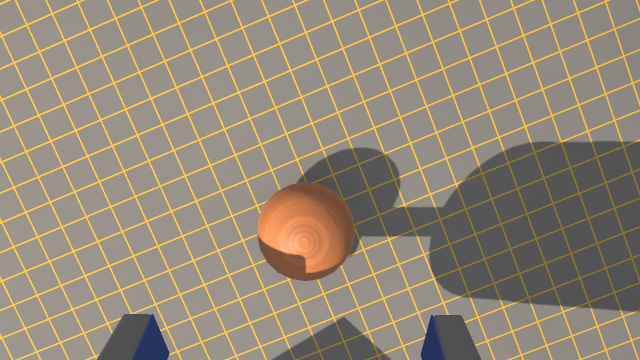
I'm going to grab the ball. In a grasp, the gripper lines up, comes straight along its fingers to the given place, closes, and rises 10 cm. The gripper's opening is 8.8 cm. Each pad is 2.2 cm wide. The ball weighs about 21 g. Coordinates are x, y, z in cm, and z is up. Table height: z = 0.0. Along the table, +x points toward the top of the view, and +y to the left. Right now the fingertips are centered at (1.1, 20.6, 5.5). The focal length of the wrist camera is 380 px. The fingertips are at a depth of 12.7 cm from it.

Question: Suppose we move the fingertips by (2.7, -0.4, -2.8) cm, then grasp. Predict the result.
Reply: It's held firmly, and lifts cleanly.
